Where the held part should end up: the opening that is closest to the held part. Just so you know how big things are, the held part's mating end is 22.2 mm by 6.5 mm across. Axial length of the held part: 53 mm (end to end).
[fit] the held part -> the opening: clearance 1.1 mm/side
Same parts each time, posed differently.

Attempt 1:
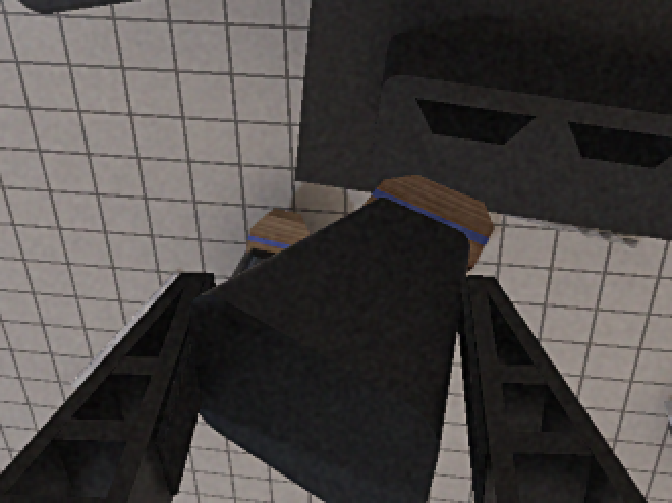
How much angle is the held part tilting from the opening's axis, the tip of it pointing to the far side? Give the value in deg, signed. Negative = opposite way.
6

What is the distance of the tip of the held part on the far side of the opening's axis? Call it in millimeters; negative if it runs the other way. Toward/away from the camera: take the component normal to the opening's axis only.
3.2

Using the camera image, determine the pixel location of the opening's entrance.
(471, 123)

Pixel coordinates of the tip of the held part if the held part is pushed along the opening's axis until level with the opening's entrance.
(447, 136)

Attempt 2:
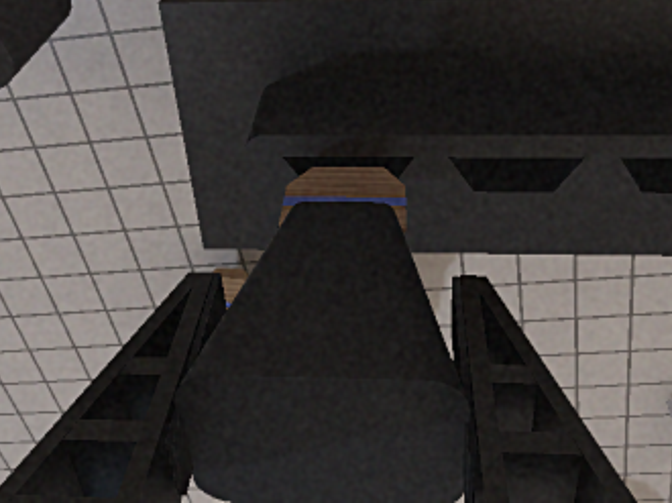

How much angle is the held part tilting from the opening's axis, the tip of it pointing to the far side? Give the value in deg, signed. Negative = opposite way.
0

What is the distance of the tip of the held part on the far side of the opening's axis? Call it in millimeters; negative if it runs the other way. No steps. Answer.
0.0

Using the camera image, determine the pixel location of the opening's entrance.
(348, 174)

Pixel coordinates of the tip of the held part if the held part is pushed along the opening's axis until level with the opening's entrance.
(348, 174)

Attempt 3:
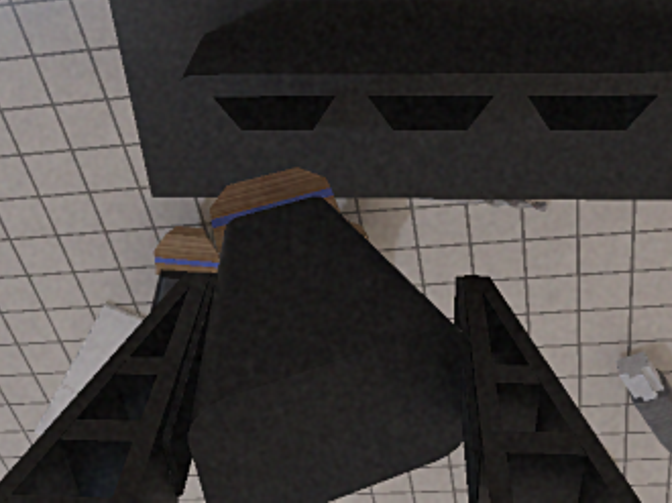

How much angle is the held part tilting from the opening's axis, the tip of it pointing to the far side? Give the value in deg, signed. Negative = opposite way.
8

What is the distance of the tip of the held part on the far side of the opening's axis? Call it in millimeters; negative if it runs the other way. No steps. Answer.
6.9

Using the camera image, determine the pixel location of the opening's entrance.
(275, 113)

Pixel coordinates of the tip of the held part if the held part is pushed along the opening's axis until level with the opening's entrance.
(275, 140)
